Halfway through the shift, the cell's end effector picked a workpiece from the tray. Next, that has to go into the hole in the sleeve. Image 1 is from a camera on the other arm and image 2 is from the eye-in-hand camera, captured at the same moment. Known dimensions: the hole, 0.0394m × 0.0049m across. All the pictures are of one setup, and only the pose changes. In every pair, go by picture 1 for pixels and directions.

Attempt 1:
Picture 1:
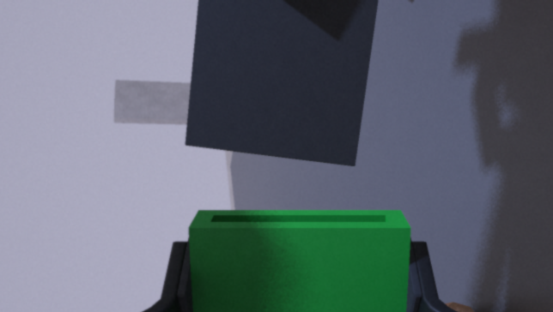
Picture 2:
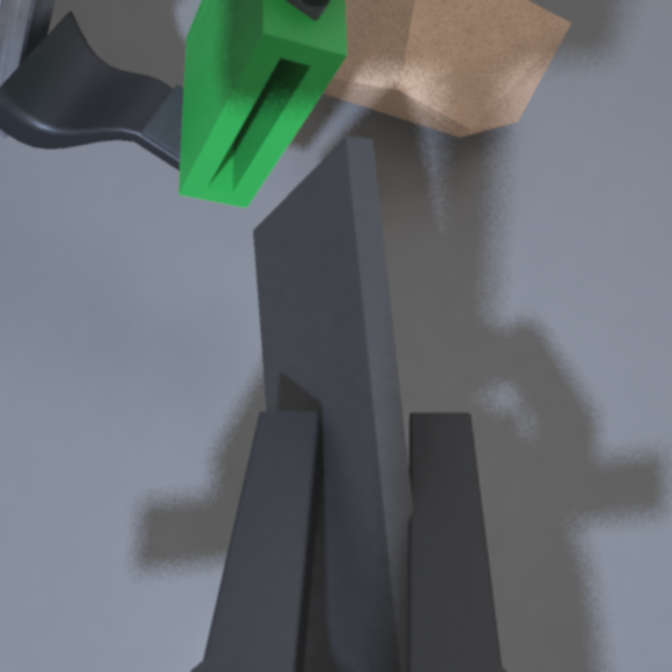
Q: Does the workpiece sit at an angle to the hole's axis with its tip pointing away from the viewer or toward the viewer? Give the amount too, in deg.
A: Toward, 7°
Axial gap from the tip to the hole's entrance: 0.013 m

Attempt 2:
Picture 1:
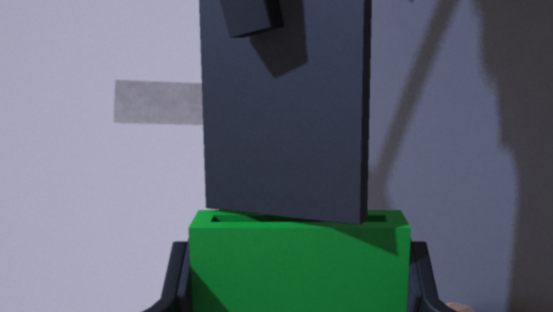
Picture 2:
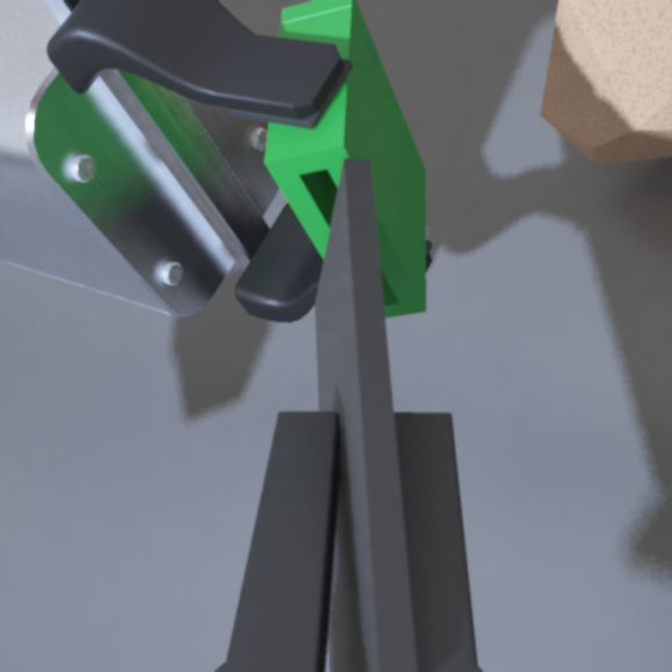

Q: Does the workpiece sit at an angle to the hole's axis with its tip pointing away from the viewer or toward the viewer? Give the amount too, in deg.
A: Toward, 6°
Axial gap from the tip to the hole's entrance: 0.001 m

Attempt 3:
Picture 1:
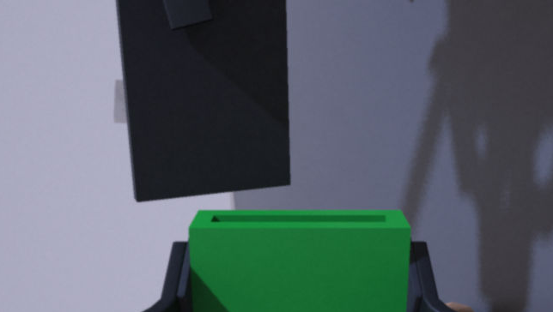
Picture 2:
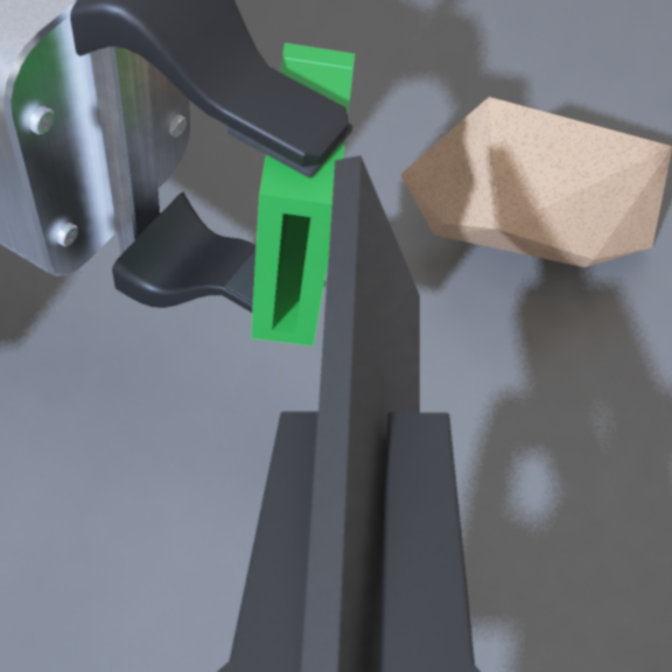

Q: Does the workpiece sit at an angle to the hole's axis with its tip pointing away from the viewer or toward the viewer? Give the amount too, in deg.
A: Toward, 2°
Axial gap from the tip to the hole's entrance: 0.002 m
